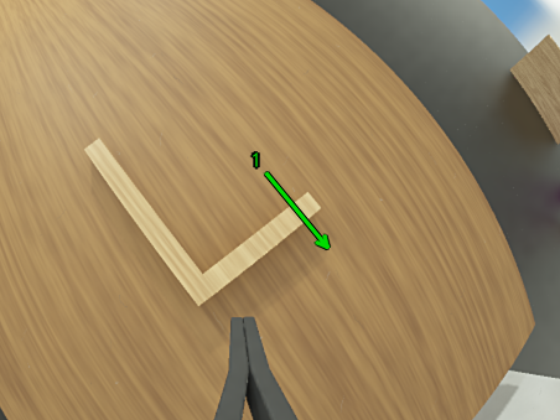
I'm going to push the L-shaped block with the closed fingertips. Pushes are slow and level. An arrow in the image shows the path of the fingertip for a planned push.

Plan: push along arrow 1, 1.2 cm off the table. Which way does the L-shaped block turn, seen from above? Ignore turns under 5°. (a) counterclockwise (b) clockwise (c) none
b
